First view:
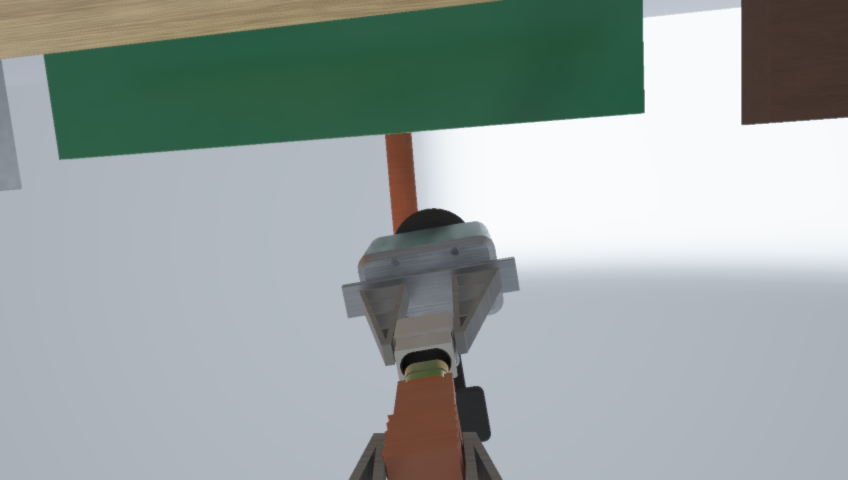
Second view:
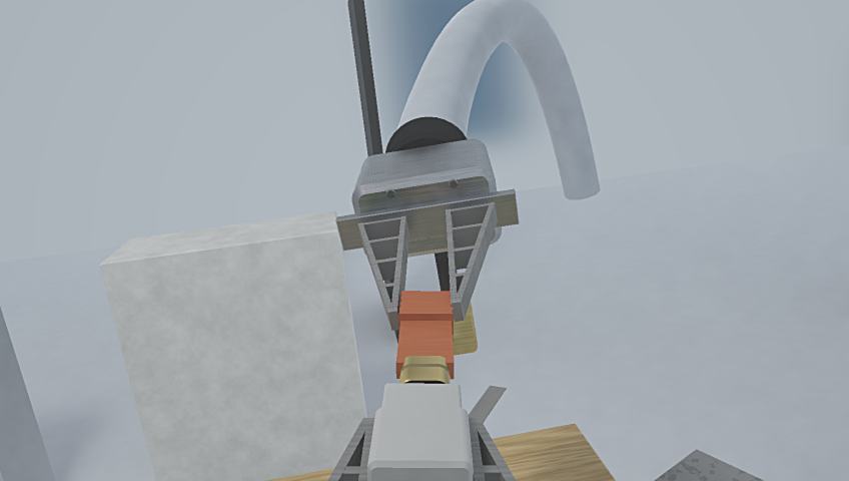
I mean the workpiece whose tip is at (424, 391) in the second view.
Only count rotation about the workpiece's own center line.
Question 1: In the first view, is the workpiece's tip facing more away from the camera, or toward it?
Away

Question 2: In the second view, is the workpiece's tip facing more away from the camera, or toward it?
Toward

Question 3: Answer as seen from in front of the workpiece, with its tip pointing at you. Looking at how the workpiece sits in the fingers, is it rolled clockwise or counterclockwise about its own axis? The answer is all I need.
Clockwise
